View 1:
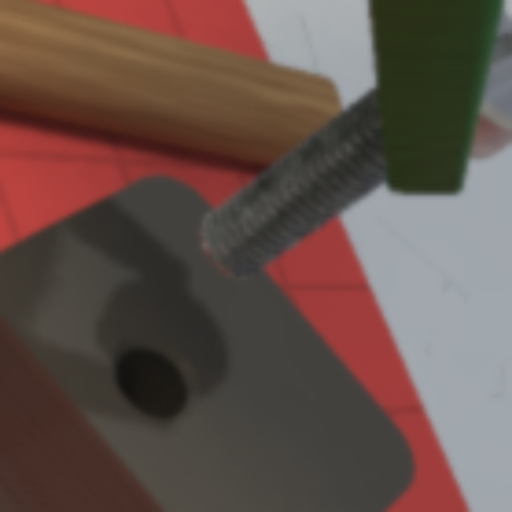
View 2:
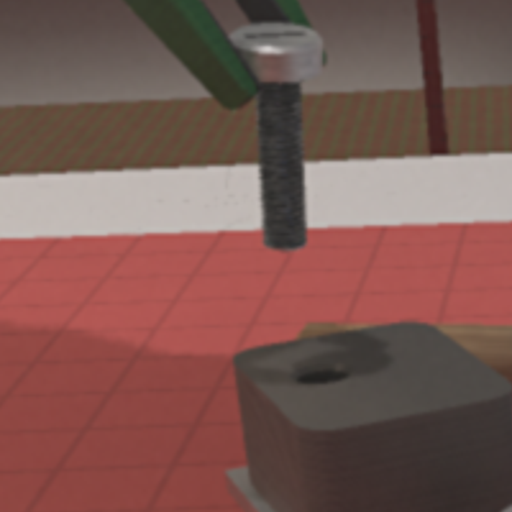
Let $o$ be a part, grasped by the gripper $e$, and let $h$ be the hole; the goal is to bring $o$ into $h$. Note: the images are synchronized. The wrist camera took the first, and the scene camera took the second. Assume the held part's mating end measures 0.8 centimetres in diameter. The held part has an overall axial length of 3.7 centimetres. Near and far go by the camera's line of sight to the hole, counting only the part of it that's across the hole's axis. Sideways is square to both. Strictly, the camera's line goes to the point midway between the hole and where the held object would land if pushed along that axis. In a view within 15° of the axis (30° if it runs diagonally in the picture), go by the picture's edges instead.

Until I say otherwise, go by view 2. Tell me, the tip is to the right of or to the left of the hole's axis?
left

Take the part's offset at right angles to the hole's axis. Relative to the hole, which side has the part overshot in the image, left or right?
Left

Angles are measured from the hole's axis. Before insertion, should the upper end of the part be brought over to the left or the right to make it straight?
left

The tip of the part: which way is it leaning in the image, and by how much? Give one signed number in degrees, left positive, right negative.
4.1°

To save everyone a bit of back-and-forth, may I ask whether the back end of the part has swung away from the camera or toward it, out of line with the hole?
Toward

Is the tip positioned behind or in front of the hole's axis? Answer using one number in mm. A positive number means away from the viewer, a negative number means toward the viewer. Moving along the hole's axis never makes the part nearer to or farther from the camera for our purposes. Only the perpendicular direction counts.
2.9

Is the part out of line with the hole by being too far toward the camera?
No

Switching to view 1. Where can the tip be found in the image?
x=229, y=246

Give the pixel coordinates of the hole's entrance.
x=156, y=378

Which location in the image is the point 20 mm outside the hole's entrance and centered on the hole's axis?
x=249, y=282

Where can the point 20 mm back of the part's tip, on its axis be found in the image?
x=360, y=149

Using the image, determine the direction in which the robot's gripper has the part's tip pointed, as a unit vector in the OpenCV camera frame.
[-0.65, 0.40, 0.64]

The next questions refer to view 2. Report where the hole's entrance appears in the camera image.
x=322, y=373

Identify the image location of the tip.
x=285, y=243

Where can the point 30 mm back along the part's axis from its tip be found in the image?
x=277, y=77

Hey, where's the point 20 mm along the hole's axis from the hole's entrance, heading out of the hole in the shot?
x=309, y=266

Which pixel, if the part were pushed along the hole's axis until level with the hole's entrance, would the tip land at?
x=300, y=370

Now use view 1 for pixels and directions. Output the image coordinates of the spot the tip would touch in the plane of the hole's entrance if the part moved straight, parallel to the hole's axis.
x=120, y=363

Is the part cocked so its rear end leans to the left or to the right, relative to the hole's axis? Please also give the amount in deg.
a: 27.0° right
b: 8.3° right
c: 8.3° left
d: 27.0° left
b

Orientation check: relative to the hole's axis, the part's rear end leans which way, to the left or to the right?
right
